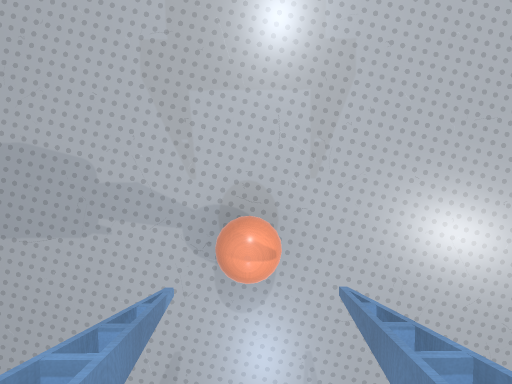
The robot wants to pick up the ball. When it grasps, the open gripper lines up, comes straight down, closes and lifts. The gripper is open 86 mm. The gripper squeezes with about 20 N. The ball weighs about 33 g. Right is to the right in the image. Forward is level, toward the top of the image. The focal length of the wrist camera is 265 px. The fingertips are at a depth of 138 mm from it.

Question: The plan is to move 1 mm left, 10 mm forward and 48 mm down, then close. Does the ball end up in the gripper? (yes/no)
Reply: yes
